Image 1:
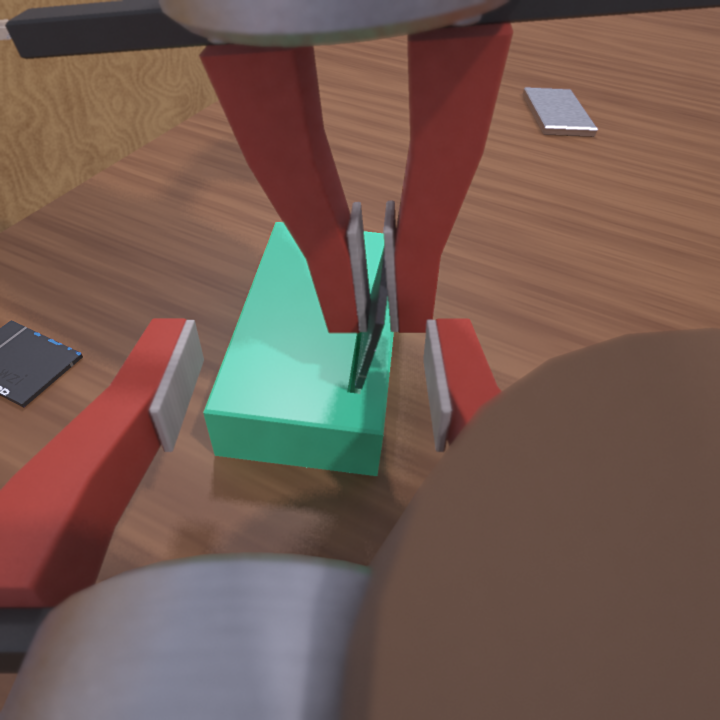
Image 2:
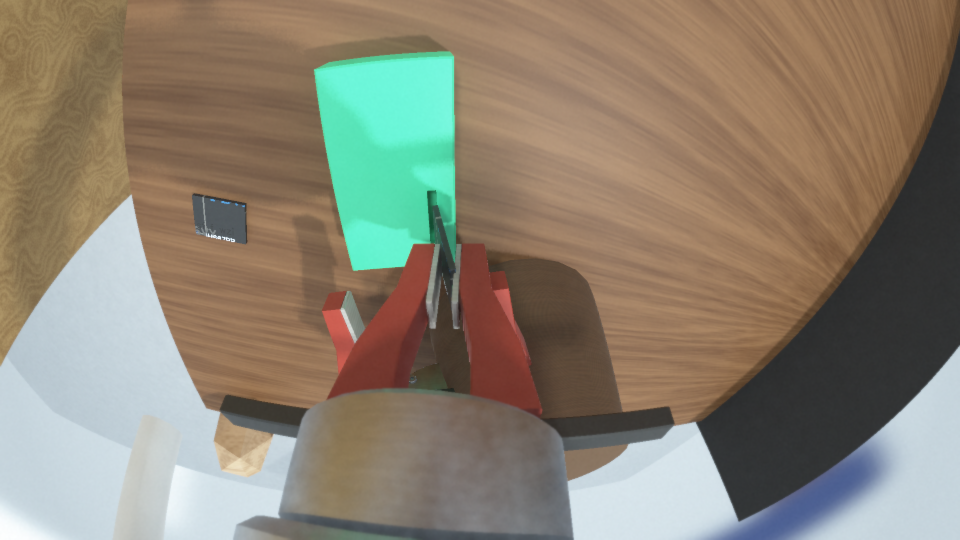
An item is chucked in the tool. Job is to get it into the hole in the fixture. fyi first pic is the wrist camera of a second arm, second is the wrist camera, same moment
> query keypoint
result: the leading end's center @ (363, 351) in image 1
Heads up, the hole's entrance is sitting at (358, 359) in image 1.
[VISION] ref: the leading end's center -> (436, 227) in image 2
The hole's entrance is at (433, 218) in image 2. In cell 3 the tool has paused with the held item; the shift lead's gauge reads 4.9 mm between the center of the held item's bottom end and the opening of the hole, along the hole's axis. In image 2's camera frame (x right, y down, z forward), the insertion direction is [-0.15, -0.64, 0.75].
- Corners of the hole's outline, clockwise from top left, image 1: (357, 327), (369, 329), (360, 394), (347, 392)
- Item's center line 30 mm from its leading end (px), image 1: (383, 286)
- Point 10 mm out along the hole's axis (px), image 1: (360, 334)
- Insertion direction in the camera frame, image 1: [-0.05, 0.67, 0.74]
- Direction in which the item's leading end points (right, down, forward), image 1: [-0.15, 0.50, 0.85]
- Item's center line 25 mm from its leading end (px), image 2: (449, 275)
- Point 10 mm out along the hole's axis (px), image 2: (434, 231)
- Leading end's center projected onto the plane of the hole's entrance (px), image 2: (435, 221)
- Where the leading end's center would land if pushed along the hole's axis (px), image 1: (362, 363)

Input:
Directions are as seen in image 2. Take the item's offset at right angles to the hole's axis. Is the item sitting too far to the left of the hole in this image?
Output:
No

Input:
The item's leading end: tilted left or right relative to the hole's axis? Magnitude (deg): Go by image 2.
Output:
Left, 7°

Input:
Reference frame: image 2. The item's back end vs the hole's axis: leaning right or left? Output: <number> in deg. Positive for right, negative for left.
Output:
7

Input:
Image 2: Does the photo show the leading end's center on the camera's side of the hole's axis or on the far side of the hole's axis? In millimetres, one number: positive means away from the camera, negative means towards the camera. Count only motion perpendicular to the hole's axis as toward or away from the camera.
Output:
1.5

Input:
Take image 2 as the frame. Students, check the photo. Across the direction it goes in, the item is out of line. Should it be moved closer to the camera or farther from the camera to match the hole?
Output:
Closer

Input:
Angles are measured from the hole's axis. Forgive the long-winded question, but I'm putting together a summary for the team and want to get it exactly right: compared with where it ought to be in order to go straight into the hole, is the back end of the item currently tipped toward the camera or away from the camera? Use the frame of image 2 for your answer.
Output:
Away

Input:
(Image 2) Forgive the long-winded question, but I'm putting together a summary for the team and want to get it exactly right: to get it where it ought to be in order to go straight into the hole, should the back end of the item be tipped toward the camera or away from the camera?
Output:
Toward

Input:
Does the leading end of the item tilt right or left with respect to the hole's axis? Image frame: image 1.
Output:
Left

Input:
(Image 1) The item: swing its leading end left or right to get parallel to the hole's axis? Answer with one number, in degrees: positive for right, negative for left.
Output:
7
